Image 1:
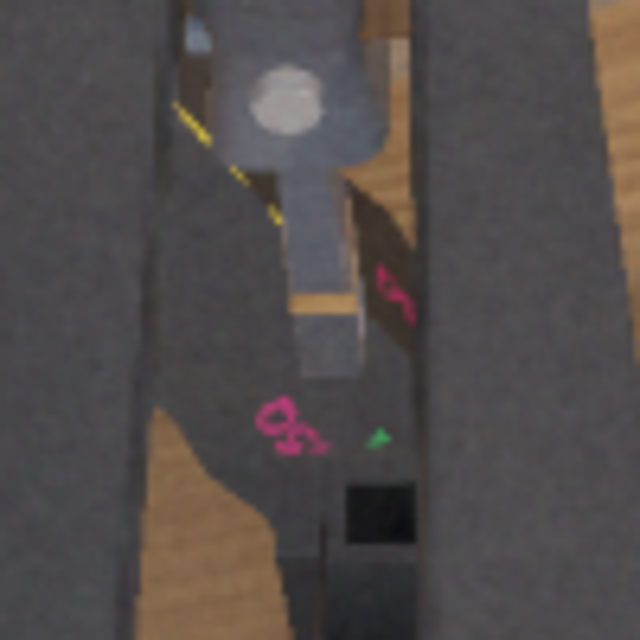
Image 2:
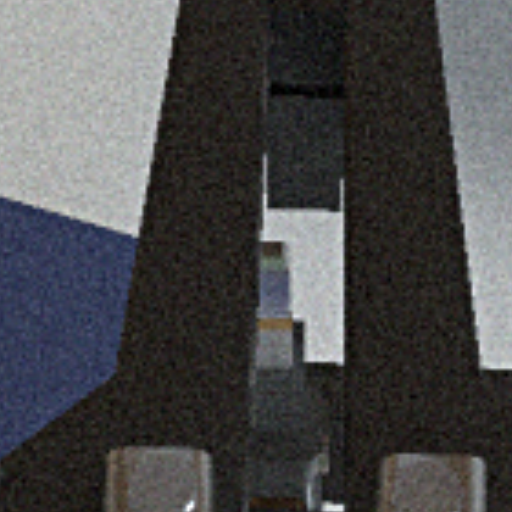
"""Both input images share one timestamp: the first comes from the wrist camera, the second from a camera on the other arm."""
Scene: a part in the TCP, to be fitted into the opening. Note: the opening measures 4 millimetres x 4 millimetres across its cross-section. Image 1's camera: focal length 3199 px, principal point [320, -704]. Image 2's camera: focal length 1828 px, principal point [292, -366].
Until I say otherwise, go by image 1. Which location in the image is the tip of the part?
[335, 362]
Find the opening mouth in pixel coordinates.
[381, 510]
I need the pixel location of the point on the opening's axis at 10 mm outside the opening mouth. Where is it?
[386, 415]
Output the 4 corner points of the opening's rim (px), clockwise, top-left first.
[348, 481], [412, 481], [415, 540], [349, 541]
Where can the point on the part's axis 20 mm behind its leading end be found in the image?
[307, 154]
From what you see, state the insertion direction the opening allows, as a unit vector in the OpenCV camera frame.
[-0.02, 0.79, 0.61]
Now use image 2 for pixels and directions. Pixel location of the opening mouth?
[305, 185]
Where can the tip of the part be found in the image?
[272, 249]
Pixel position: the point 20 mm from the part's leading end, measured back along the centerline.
[273, 385]
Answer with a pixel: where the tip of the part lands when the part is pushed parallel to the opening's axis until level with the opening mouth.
[272, 163]
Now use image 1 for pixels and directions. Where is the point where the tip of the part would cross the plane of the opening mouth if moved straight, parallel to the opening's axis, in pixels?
[331, 464]
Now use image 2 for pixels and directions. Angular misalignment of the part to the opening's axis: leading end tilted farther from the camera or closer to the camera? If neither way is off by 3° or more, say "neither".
closer
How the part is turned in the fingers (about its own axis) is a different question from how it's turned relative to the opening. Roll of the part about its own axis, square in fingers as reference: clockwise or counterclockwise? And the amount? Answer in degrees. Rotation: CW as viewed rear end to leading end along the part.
0°
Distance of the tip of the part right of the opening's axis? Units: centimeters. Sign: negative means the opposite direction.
-0.3
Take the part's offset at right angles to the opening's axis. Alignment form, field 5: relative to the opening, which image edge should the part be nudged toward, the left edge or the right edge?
Right edge
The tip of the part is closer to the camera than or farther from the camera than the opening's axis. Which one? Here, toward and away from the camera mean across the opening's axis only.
farther
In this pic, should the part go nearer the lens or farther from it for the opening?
Nearer
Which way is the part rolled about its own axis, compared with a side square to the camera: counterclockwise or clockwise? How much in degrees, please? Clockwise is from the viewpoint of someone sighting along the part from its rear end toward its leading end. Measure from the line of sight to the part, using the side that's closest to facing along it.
Can't tell exactly from this view: somewhere between 24° clockwise and 9° counterclockwise. I'd look again from closer, or from another side.
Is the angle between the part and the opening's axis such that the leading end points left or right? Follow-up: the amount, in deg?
1° left
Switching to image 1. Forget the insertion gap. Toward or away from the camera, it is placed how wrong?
Too far away from the camera
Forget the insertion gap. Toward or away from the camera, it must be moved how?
Toward the camera
